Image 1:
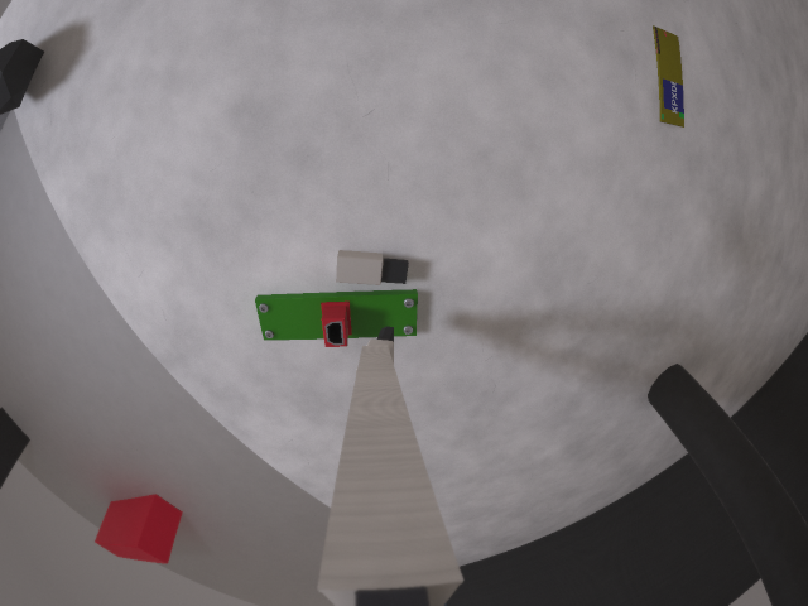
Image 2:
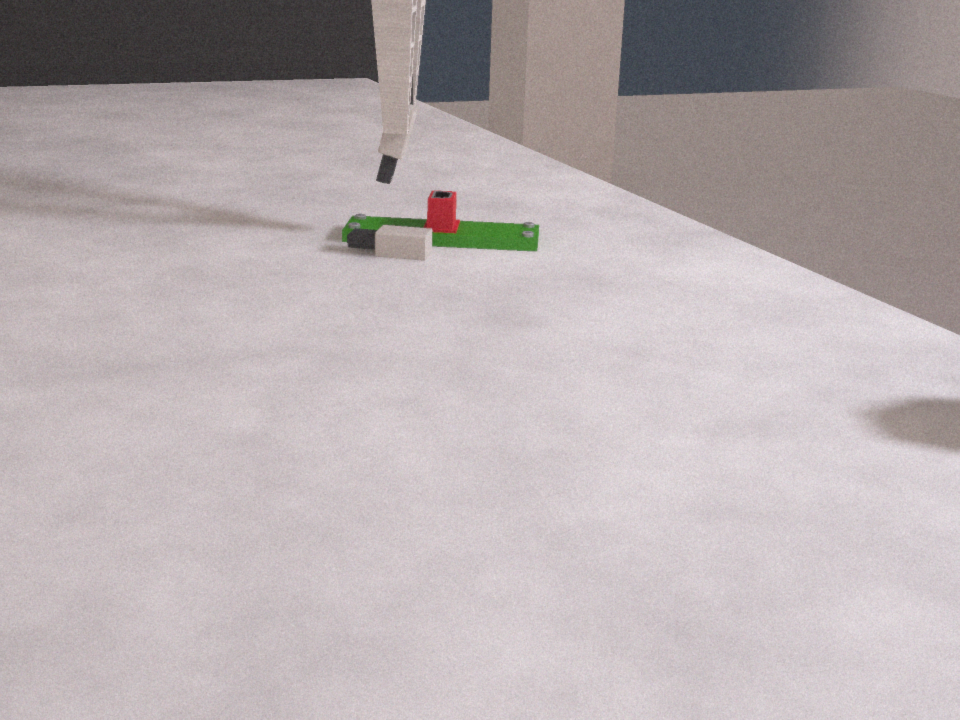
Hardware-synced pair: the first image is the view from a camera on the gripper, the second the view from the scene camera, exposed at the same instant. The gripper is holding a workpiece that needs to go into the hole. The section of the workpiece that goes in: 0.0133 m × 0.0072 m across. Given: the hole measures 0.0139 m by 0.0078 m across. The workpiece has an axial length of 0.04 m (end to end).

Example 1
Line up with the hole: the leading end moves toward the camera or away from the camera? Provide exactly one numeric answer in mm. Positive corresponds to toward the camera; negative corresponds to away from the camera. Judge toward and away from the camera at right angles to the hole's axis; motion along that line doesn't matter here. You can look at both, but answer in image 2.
2.4
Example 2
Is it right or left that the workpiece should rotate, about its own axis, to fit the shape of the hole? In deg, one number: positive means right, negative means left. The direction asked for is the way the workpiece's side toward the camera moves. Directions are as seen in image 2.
0
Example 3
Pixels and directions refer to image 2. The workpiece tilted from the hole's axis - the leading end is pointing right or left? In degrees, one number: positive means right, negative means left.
-15
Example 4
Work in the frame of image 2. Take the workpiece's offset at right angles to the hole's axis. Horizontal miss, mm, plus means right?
-30.4 mm
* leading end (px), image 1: (387, 336)
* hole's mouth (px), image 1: (334, 333)
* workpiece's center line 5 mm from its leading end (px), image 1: (385, 341)
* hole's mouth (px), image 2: (442, 194)
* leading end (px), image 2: (384, 180)
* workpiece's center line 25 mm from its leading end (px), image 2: (396, 134)
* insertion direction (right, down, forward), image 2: [-0.03, 0.93, 0.36]
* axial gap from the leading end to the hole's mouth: 6.5 mm
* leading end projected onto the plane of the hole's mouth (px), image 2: (384, 192)
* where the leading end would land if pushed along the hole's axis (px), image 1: (387, 329)
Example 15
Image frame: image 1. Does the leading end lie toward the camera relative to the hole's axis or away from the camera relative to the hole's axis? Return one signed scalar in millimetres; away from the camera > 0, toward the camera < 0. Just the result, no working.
-3.4
